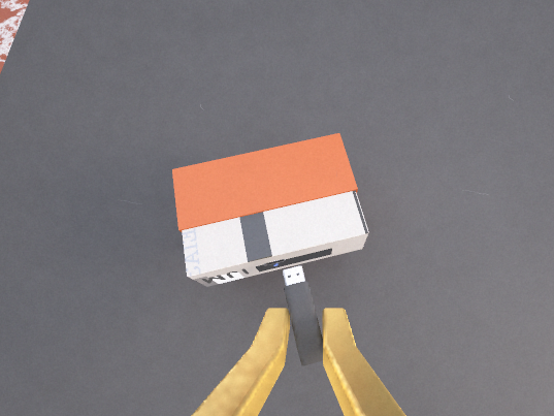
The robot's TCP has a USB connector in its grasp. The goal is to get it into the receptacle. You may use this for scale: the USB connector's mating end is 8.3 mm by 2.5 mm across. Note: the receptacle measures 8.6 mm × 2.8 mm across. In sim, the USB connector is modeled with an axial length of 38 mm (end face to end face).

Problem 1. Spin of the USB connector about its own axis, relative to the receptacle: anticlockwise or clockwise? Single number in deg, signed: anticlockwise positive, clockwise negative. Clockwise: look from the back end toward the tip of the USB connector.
-1

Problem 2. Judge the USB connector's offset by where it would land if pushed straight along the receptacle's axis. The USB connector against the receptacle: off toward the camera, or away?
toward the camera

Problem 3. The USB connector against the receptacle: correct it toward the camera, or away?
away

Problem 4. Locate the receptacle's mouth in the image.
(274, 262)

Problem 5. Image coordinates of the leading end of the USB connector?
(292, 268)

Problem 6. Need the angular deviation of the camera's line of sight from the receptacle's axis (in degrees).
74°

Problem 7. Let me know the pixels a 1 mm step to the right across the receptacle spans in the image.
2.3

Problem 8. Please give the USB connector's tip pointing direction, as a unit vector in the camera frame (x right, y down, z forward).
[-0.25, -0.91, 0.32]

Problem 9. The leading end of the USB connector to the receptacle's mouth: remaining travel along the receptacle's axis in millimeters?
7 mm

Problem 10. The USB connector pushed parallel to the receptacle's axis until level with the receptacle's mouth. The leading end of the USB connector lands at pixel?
(288, 253)
